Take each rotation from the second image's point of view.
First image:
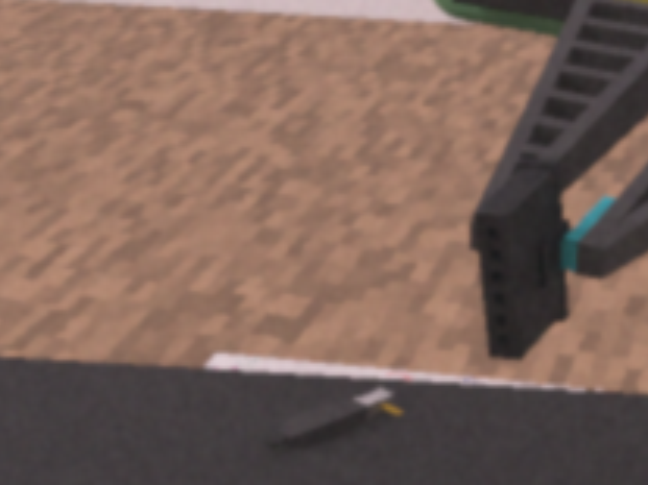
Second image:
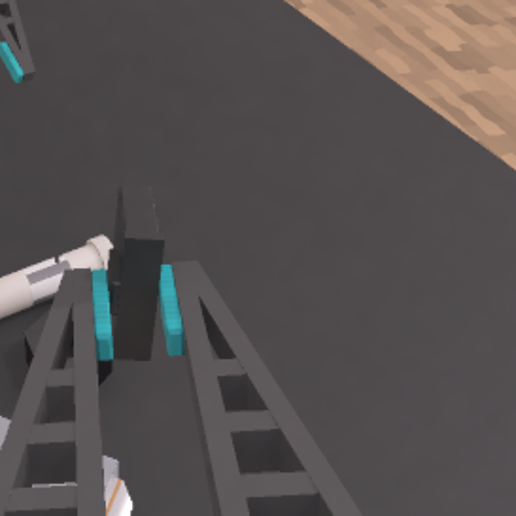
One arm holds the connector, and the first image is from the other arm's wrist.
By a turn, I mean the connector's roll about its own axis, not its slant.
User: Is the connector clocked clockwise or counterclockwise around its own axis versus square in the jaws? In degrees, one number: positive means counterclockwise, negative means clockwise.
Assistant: -8
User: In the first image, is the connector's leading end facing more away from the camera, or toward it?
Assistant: toward
